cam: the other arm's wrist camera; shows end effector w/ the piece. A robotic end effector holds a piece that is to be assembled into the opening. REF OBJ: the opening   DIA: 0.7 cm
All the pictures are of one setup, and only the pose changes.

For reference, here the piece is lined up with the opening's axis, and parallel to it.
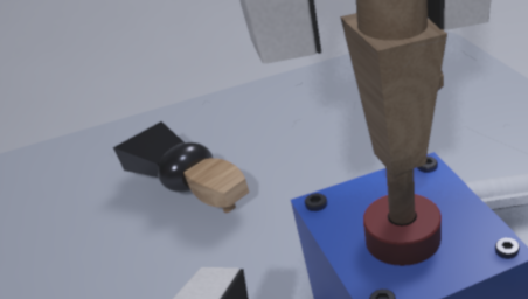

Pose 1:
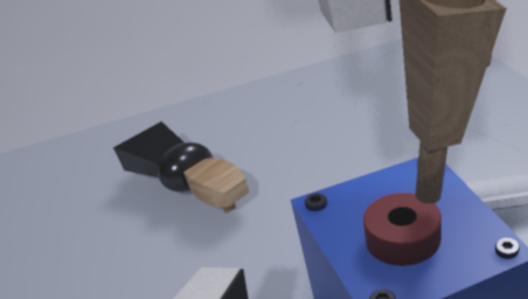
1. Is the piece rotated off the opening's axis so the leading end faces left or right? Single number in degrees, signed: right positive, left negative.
-6
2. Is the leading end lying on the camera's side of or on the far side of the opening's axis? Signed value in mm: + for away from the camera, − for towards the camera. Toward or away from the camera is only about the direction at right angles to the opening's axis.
2
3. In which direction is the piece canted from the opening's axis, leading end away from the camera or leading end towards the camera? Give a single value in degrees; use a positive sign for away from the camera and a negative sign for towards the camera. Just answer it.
-1

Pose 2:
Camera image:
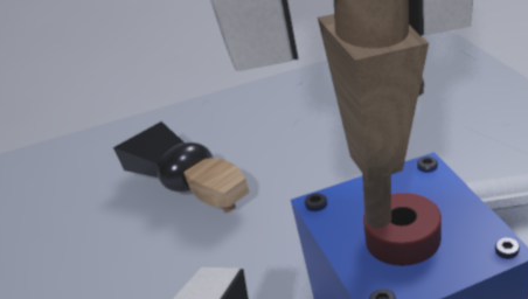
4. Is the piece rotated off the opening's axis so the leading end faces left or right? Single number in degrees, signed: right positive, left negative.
-3
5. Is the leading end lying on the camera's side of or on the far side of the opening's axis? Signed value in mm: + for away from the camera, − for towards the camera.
-2
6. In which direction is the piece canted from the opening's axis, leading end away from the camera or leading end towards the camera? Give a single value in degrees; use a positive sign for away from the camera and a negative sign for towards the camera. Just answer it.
3

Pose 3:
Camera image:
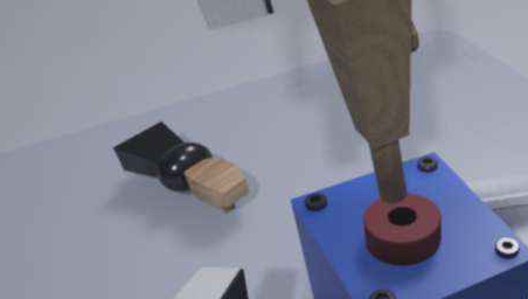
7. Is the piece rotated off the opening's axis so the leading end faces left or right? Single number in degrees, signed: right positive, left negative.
6
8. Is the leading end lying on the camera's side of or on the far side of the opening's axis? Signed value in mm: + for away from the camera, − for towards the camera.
-3
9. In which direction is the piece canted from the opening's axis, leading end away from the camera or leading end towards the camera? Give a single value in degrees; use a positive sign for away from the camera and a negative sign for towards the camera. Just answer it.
-1

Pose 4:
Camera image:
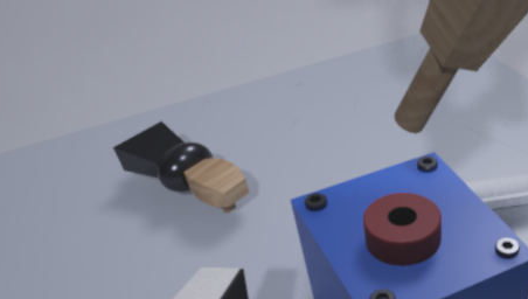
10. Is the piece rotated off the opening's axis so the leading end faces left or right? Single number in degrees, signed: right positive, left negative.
-27
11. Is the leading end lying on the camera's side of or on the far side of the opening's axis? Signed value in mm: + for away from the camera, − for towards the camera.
-7
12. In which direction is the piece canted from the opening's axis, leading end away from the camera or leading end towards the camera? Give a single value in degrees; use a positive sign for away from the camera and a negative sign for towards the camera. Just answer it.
4

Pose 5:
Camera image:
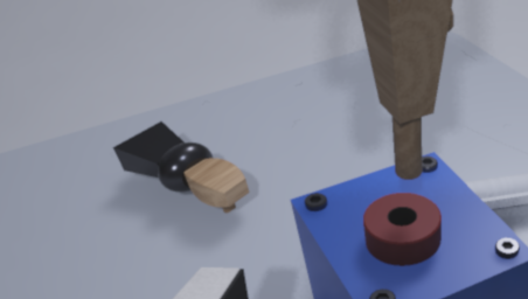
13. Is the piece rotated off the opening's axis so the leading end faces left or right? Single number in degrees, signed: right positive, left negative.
0
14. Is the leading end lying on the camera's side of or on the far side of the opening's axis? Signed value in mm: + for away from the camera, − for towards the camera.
3
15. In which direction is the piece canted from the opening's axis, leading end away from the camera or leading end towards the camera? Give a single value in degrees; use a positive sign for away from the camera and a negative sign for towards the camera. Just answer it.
0

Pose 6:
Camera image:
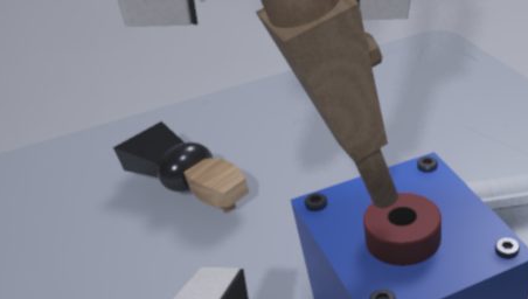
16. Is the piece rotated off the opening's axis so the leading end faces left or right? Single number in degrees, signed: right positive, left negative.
14
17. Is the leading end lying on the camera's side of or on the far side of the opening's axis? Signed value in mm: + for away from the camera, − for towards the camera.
-1
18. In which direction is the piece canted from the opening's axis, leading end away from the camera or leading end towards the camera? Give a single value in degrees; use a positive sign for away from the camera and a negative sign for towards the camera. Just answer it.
3

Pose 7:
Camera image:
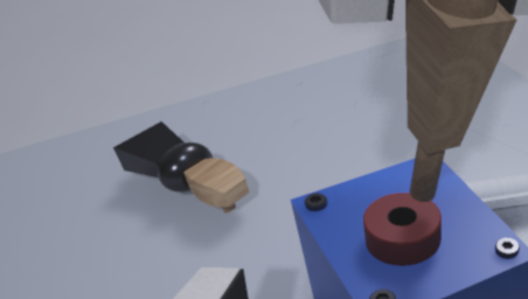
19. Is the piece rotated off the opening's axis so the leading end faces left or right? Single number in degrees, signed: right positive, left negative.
-9
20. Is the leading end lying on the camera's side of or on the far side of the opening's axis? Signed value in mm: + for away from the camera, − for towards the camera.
2
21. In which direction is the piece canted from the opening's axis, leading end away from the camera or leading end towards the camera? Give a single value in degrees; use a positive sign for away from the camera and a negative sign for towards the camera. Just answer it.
4
